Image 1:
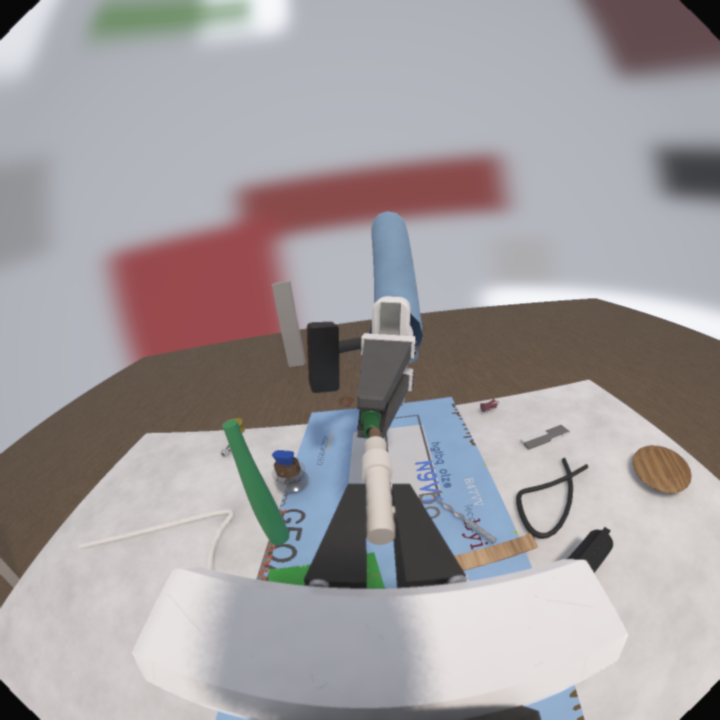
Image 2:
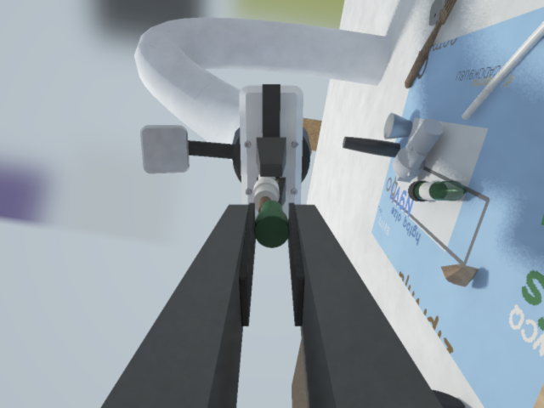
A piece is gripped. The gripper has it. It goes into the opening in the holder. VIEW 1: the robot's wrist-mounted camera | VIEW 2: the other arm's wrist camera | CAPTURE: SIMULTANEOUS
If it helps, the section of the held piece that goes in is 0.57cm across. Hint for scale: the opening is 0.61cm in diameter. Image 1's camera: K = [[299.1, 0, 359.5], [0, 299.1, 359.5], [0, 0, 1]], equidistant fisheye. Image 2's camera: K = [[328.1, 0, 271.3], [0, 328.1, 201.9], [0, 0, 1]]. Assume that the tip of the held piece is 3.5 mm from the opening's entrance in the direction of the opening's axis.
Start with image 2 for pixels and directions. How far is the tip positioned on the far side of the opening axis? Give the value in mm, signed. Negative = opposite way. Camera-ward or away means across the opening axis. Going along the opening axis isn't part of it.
1.6
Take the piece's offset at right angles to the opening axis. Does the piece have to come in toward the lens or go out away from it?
in
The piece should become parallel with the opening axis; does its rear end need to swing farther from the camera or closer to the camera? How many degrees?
0°
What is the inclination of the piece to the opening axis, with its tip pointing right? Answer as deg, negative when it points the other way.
0
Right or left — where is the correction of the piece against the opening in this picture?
Right
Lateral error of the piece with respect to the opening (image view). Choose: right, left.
Left
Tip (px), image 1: (374, 431)
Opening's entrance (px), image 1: (371, 432)
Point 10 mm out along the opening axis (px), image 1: (371, 442)
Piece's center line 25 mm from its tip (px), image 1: (376, 459)
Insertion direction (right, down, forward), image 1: [0.01, -0.30, 0.95]
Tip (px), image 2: (264, 211)
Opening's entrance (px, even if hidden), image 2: (271, 210)
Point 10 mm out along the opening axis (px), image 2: (271, 203)
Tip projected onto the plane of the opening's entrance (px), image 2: (264, 213)
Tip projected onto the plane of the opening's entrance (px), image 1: (374, 428)
